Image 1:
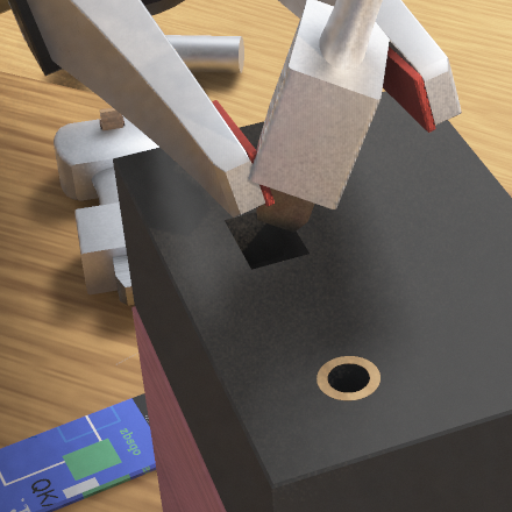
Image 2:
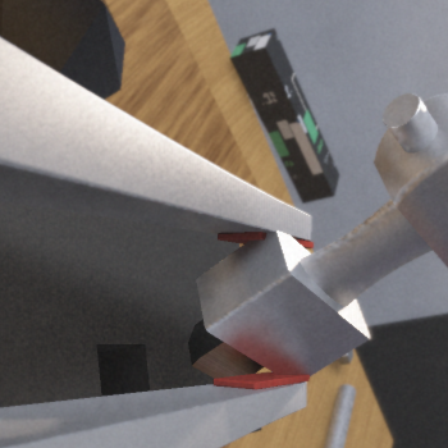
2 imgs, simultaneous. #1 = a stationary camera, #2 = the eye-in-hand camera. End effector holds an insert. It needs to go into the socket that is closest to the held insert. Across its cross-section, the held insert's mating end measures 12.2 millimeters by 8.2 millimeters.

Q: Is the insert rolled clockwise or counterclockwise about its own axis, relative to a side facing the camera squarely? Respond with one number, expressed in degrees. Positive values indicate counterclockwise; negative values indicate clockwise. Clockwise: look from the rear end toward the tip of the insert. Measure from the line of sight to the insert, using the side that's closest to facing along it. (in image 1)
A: +3

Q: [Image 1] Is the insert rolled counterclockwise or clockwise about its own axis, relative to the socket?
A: Clockwise

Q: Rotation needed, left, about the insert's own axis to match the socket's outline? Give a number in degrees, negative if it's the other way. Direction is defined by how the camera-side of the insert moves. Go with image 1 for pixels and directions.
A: -28

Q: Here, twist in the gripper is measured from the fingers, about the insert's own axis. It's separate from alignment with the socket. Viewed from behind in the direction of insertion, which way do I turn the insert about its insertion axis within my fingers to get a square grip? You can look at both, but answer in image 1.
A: Anticlockwise

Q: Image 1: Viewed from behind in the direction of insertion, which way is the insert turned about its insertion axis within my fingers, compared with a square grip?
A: Clockwise

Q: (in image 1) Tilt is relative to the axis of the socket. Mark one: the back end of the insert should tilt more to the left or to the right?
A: left

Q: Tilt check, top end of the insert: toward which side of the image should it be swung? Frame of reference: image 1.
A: Left

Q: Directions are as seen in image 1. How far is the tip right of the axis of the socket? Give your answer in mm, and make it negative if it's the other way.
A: +2.3

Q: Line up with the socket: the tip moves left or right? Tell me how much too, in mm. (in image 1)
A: 2.3 mm left

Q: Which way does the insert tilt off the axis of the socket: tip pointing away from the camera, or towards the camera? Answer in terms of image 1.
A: Towards

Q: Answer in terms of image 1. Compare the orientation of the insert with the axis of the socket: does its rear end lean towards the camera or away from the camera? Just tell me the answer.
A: Away

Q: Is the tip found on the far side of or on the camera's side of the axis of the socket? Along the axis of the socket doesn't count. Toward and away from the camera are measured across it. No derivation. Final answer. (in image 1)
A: Camera's side
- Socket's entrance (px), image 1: (266, 236)
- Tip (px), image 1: (279, 212)
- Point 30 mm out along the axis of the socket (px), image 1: (254, 81)
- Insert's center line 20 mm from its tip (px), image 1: (321, 101)
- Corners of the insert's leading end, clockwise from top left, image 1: (264, 193), (300, 205), (294, 232), (257, 220)
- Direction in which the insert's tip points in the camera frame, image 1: [-0.32, 0.81, 0.48]
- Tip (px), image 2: (205, 362)
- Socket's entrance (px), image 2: (124, 370)
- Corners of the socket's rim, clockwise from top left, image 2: (96, 344), (145, 344), (150, 393), (102, 399)
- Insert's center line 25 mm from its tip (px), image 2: (306, 295)
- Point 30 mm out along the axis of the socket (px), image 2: (266, 347)
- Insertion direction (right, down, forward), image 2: [-0.94, 0.17, 0.30]
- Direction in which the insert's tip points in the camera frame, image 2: [-0.82, 0.53, 0.23]
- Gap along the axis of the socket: 11.6 mm
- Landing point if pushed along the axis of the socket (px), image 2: (155, 370)
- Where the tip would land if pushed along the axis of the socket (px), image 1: (283, 271)

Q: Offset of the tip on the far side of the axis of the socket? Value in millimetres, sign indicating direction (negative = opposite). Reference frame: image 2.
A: +9.2

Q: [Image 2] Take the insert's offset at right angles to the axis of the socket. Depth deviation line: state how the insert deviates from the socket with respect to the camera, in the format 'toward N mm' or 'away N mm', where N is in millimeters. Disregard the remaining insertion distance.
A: away 9.2 mm
